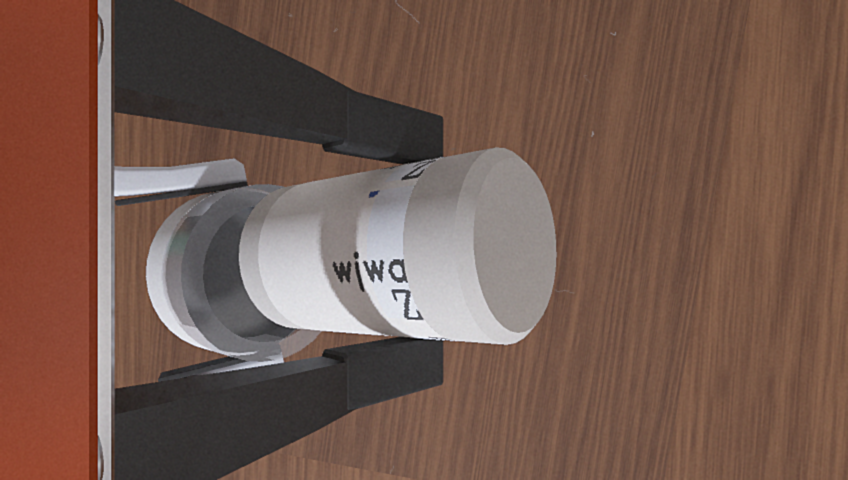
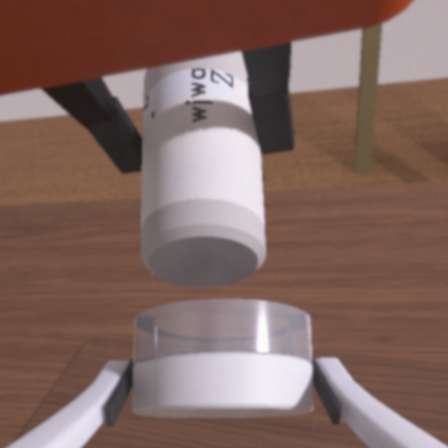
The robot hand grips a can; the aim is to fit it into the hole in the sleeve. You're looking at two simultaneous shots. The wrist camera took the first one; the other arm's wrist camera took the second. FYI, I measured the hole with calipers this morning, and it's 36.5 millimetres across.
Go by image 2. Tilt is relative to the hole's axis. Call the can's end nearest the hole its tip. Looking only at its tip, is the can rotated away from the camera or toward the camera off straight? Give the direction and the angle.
Toward the camera, 7°
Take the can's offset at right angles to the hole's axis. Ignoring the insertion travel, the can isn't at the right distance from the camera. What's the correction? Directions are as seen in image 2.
Move it farther from the camera.
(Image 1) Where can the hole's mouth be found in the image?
[272, 272]
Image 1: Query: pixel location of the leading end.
[297, 257]
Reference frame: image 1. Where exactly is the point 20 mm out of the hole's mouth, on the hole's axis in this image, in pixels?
[315, 275]
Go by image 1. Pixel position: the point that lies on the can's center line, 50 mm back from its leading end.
[473, 247]
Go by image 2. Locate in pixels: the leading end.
[203, 264]
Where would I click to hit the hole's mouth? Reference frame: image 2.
[221, 323]
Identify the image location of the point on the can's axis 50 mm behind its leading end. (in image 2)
[200, 110]
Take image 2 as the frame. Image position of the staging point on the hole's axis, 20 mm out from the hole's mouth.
[221, 252]
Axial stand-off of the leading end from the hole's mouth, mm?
16 mm
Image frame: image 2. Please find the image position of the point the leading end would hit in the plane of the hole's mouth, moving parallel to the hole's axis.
[204, 322]
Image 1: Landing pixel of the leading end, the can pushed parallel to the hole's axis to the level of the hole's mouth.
[263, 256]
